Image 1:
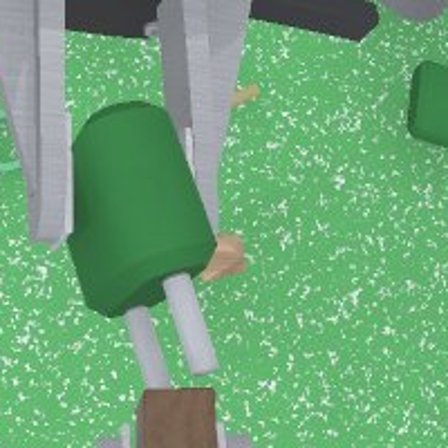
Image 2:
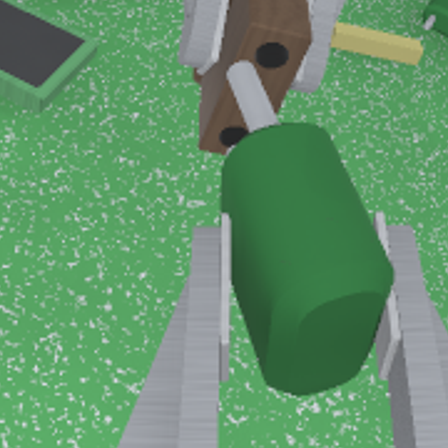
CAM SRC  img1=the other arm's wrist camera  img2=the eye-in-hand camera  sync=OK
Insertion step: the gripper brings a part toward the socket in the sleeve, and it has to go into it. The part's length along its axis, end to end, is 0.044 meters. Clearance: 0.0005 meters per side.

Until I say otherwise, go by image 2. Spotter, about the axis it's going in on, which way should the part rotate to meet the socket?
Clockwise
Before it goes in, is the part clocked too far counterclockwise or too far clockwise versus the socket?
counterclockwise
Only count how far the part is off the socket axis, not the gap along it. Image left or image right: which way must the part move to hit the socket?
Image right
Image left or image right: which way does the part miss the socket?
Image left
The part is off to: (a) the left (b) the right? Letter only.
a
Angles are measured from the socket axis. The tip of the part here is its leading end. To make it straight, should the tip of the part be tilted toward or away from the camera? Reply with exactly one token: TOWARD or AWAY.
AWAY
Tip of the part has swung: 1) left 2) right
1
